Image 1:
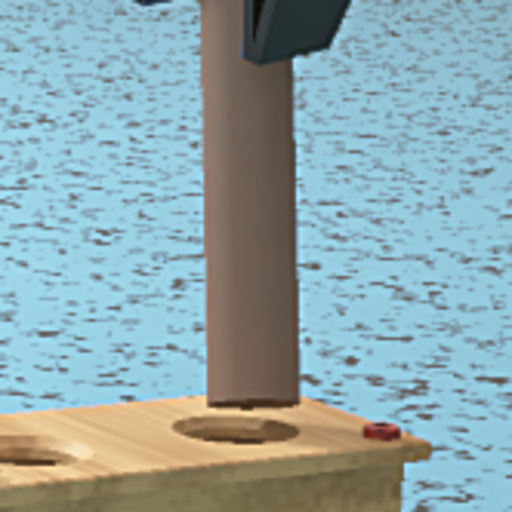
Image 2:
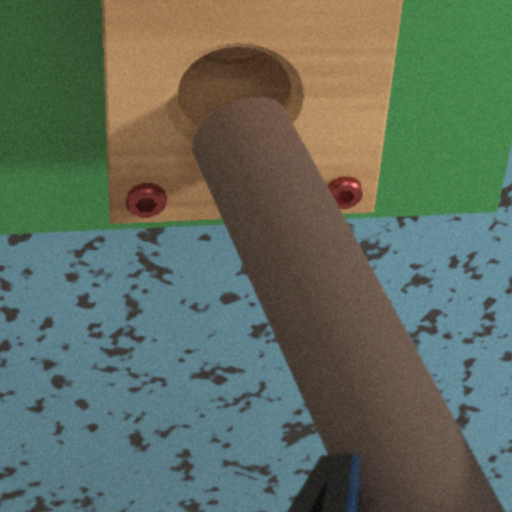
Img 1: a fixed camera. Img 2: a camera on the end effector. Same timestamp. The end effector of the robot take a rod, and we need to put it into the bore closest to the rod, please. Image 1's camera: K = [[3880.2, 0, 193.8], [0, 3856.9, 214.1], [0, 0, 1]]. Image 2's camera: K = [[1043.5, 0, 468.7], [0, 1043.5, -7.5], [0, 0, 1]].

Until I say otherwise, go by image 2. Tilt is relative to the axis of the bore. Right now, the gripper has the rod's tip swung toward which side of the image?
Left
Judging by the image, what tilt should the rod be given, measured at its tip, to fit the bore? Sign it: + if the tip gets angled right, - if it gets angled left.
17°
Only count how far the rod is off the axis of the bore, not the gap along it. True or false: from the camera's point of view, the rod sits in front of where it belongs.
False
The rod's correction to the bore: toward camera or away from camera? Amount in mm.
Toward camera, 4 mm.
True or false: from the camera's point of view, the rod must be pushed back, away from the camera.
False
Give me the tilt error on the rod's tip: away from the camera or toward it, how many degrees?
Toward the camera, 9°
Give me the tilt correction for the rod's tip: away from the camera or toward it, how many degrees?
Away from the camera, 9°
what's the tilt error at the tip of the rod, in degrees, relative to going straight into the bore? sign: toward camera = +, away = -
+9°
